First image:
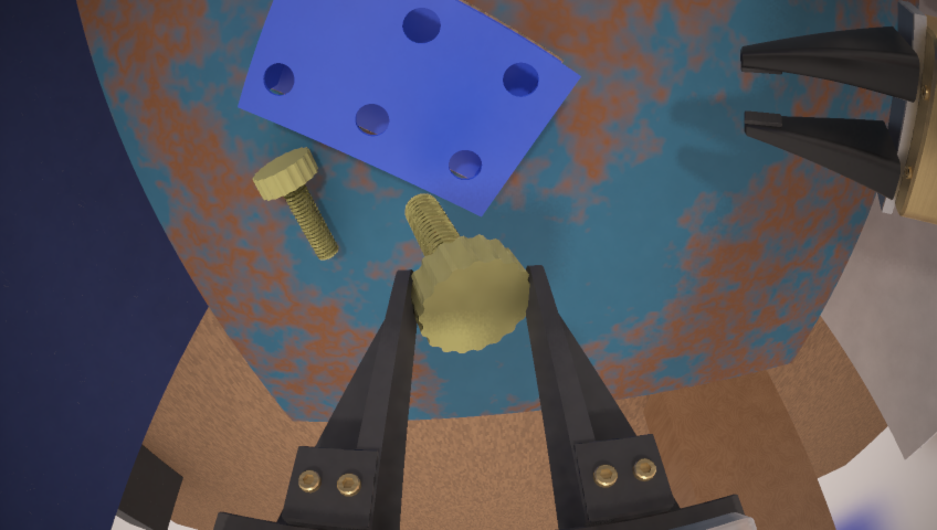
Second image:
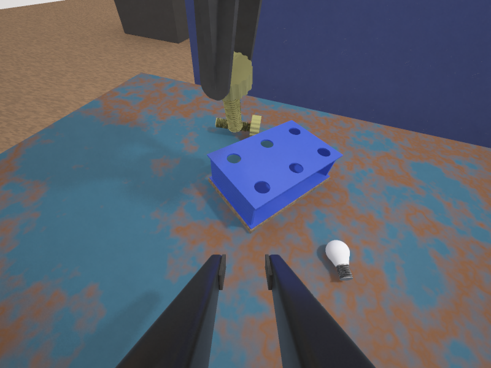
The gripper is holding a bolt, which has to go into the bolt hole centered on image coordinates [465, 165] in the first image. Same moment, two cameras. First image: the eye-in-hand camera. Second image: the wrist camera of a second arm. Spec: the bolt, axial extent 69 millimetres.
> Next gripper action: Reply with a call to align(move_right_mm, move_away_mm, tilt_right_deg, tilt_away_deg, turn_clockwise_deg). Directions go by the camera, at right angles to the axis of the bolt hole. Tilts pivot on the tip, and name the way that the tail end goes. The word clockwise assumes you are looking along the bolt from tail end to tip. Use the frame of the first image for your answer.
align(18.8, -10.6, -19, 3, 0)
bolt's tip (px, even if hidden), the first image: (421, 208)
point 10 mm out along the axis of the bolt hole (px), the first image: (465, 174)
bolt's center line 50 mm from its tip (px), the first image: (458, 274)
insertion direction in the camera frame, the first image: [-0.02, -0.64, 0.77]
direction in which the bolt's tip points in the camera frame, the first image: [-0.34, -0.58, 0.74]
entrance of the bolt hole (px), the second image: (233, 158)
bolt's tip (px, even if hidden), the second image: (235, 126)
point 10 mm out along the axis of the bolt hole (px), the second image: (234, 151)
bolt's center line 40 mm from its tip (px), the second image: (231, 98)
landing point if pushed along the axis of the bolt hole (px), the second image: (234, 145)
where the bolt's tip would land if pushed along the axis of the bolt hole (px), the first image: (425, 182)
